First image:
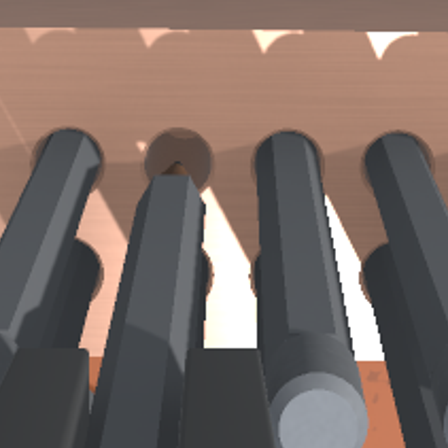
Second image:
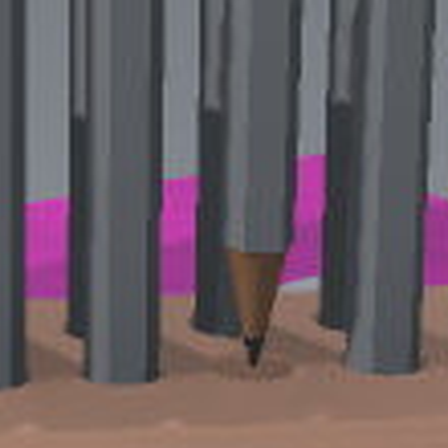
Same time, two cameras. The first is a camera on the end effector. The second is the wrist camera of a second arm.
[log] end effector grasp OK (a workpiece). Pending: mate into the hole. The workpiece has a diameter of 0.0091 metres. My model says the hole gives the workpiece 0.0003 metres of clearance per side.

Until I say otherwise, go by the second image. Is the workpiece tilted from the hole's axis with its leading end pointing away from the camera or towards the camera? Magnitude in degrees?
0.0°
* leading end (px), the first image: (177, 163)
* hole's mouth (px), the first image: (177, 165)
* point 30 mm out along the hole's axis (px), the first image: (165, 253)
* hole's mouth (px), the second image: (253, 365)
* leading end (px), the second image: (253, 364)
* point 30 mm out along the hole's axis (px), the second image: (259, 122)
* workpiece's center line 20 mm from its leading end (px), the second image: (258, 203)
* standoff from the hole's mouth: 0.2 mm
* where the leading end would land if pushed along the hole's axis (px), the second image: (253, 365)
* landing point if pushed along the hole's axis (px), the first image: (177, 163)
